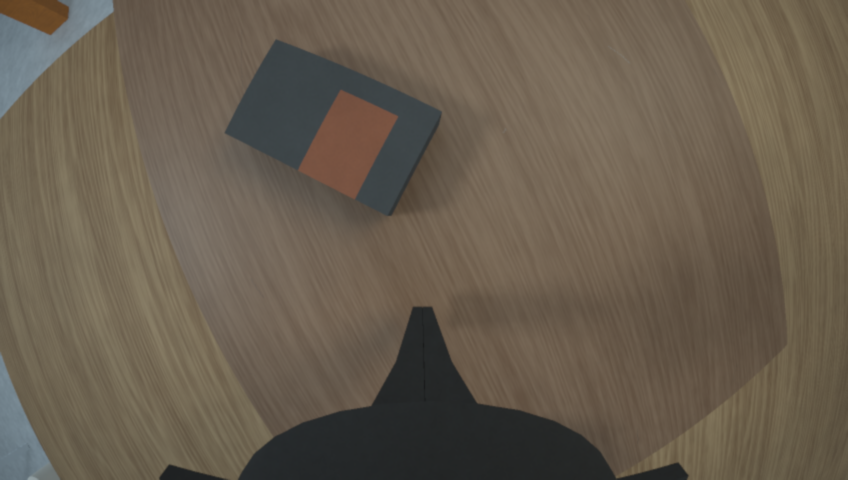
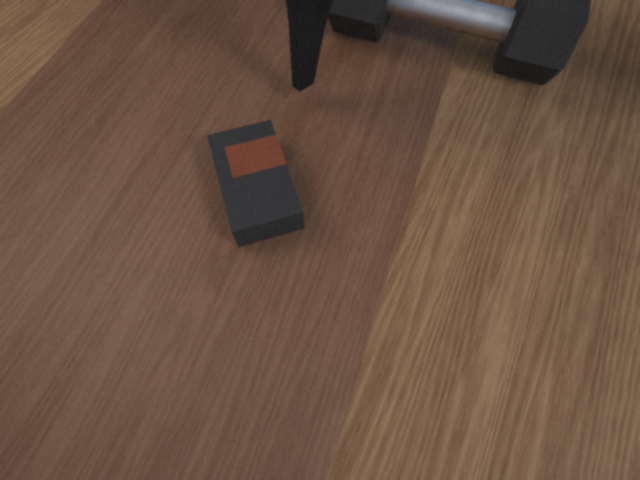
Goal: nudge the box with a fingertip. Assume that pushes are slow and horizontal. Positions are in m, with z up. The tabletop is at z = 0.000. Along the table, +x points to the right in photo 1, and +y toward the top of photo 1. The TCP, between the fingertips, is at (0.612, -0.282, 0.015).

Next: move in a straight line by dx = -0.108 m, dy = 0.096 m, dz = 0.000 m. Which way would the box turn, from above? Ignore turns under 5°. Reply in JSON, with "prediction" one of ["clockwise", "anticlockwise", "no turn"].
{"prediction": "no turn"}

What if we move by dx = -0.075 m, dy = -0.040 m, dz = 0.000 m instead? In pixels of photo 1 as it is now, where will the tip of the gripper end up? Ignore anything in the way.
(267, 395)

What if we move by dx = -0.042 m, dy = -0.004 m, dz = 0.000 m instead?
(327, 330)

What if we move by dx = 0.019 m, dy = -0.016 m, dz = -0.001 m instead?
(464, 355)

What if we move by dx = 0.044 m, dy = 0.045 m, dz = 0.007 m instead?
(530, 219)
